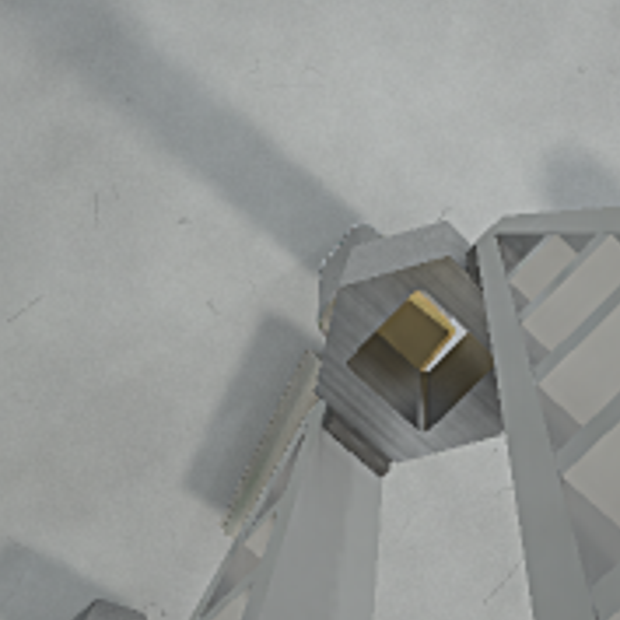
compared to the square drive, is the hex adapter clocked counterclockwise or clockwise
clockwise
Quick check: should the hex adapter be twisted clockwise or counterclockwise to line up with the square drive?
counterclockwise
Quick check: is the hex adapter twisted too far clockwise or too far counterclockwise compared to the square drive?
clockwise
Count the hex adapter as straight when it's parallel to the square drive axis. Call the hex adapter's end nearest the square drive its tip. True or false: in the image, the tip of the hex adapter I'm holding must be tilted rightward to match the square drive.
False
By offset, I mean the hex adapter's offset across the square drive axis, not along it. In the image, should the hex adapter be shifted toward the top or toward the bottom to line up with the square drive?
Toward the bottom
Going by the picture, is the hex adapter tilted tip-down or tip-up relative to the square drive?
tip-up
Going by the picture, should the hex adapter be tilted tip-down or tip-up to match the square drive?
tip-down
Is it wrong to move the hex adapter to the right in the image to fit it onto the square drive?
Yes
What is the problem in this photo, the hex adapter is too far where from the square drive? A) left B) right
B
